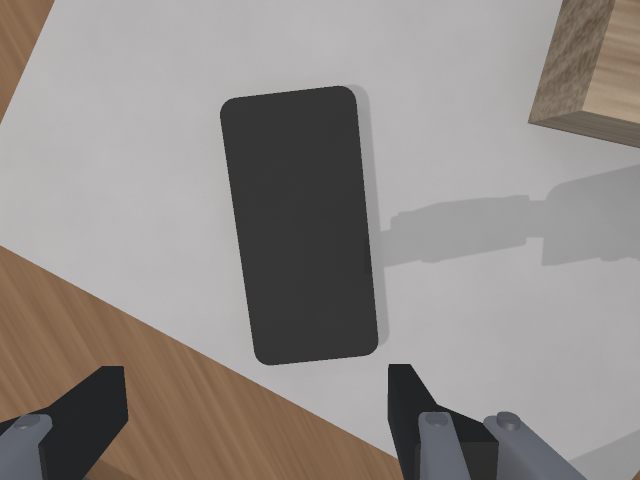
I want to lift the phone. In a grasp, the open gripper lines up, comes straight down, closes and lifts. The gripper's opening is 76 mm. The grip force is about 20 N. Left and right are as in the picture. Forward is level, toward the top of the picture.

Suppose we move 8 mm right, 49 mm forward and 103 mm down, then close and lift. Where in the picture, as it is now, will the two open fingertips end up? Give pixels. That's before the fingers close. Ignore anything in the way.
[227, 200] and [374, 199]

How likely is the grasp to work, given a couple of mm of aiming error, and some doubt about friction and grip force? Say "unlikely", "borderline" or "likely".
borderline

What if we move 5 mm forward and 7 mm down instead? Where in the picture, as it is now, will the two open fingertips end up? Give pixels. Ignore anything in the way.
[137, 365] and [385, 364]

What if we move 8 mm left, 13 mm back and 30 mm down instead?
[145, 383] and [352, 382]
